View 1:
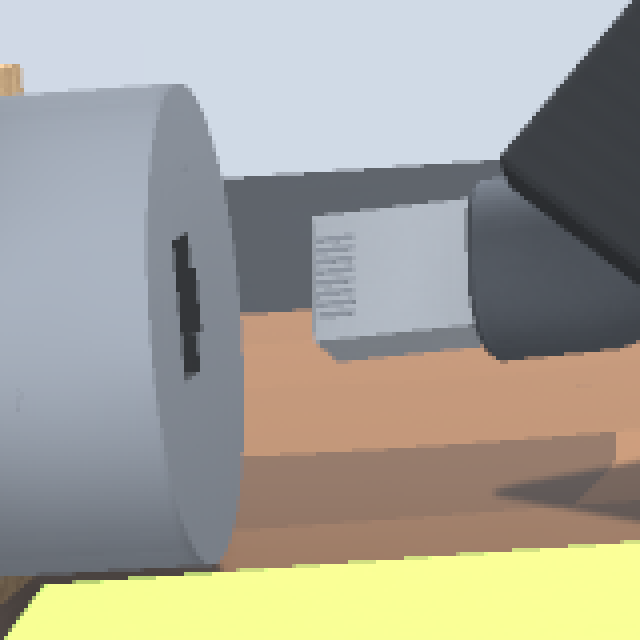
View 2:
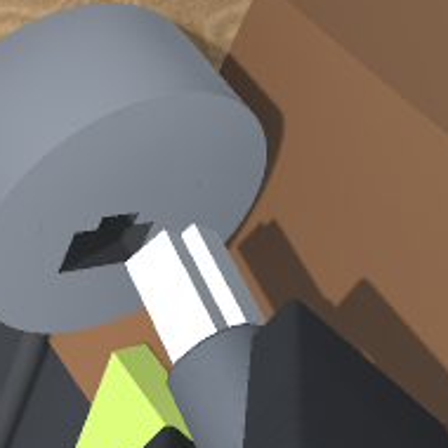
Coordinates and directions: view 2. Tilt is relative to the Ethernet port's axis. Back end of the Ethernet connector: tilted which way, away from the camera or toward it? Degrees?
Away from the camera, 3°

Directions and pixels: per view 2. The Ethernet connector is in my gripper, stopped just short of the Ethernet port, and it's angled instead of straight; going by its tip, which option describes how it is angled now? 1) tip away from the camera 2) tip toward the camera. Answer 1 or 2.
2

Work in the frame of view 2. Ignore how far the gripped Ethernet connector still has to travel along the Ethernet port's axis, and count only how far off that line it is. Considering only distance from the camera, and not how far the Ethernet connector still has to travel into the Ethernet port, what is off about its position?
It is too close to the camera

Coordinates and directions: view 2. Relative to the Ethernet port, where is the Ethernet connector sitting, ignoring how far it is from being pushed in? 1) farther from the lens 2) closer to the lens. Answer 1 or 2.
2

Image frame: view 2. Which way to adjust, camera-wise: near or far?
Far.

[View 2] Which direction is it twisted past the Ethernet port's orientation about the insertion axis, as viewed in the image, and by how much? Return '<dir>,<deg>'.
clockwise,24

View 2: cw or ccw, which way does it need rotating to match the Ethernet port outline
ccw

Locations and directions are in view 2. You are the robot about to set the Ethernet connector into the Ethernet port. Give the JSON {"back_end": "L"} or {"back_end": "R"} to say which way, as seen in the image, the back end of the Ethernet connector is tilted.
{"back_end": "L"}

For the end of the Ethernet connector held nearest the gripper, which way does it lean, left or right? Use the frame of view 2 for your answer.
left

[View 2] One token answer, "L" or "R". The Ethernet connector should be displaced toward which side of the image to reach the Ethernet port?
L

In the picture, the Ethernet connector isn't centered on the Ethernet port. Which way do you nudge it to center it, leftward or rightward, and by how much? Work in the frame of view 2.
Leftward, 6.4 mm

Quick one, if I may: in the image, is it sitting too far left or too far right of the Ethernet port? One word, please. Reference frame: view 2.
right
